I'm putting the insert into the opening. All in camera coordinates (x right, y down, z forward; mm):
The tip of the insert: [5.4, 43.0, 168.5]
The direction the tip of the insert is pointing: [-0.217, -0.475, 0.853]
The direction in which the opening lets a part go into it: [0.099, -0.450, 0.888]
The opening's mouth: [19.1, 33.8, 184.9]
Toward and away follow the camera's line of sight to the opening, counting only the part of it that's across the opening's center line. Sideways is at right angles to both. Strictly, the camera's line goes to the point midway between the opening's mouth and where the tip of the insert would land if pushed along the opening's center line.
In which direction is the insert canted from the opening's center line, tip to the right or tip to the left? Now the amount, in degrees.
Left, 18°
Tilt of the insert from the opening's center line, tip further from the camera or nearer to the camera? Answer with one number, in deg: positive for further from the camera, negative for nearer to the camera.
-2
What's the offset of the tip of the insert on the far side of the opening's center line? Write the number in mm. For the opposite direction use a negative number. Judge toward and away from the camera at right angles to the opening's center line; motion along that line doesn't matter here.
1
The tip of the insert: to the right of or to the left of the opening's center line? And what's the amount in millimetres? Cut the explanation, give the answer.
Left, 12 mm
